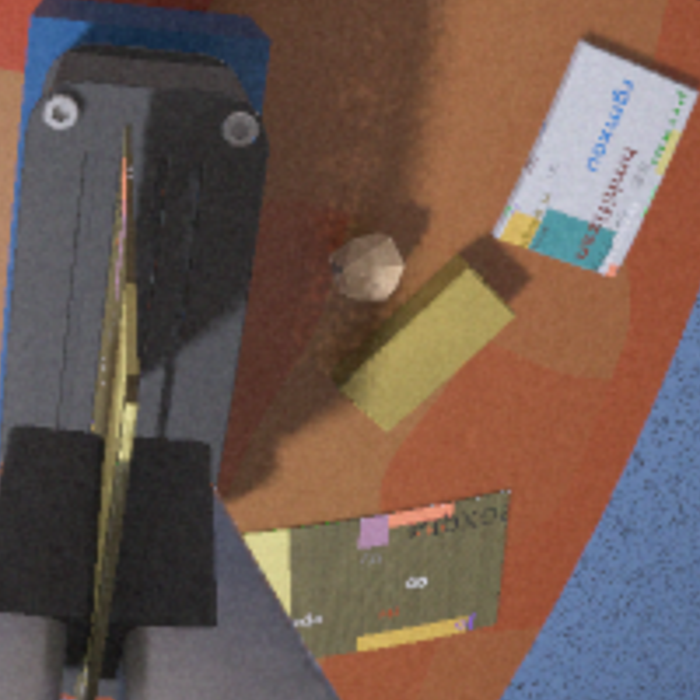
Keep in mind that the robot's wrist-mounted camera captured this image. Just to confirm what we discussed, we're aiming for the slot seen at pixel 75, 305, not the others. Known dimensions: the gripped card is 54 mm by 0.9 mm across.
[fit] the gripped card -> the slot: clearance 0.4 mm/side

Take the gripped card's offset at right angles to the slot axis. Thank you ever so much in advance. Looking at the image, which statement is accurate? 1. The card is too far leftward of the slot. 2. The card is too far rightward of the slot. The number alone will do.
2
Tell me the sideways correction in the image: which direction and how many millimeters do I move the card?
Left, 5.5 mm
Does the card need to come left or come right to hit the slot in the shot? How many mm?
Left, 5.5 mm
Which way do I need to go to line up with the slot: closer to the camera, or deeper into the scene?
Deeper into the scene.
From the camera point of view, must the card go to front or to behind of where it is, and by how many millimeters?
To behind, 6.8 mm
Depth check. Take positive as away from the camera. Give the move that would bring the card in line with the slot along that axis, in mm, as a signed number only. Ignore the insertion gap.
+6.8
